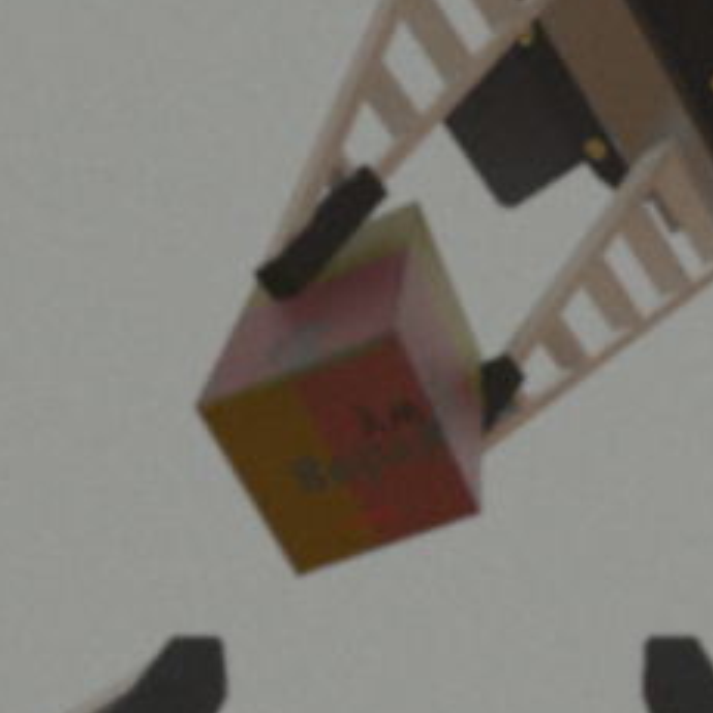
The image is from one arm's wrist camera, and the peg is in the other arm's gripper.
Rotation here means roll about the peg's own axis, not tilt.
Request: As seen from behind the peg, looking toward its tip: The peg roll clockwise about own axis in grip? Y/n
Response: no

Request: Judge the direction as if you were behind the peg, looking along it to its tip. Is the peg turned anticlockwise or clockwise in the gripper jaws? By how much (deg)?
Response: anticlockwise, 14°

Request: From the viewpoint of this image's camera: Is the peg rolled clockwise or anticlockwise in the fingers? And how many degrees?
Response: clockwise, 14°
